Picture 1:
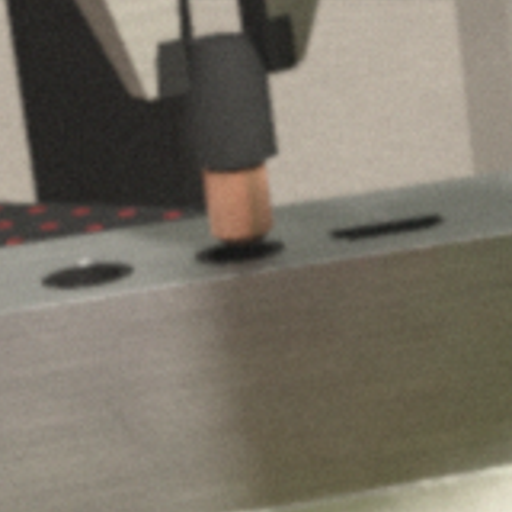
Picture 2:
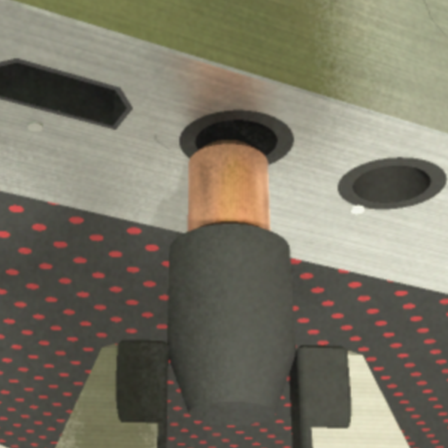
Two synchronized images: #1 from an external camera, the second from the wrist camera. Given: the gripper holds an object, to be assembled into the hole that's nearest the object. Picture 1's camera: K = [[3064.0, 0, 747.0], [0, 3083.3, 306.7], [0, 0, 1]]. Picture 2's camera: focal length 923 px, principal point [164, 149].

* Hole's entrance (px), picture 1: [239, 252]
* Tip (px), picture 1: [244, 238]
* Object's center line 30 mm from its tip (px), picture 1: [220, 62]
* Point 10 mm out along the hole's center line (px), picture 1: [231, 194]
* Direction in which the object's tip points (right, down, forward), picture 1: [0.08, 0.95, 0.29]
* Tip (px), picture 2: [227, 154]
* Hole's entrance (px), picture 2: [236, 141]
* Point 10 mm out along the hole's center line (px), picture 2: [237, 208]
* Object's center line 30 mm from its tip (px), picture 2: [231, 377]
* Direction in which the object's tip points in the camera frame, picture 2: [0.02, -0.85, 0.52]
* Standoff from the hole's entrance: 2.0 mm
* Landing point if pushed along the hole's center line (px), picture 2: [227, 141]
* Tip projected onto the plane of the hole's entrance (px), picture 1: [245, 250]

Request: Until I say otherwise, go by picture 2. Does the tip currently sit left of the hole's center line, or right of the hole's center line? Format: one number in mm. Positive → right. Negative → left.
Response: -1.1

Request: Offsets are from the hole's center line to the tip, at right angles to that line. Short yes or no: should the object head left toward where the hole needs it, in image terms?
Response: No

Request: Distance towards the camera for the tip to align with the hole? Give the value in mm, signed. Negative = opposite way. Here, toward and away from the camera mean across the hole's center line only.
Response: -0.1
